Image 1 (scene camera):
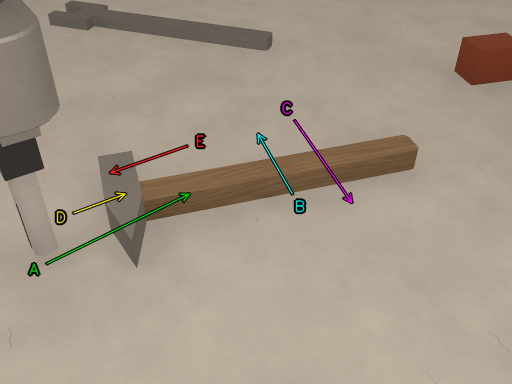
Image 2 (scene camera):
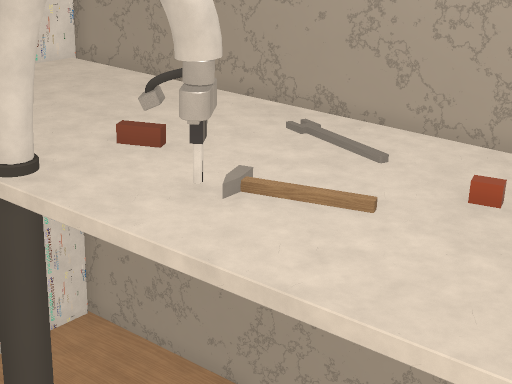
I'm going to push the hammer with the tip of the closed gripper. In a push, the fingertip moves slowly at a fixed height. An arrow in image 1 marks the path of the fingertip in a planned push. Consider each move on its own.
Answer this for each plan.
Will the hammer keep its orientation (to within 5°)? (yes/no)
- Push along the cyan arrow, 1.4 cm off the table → no
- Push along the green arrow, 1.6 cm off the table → no
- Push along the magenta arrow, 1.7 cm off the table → no
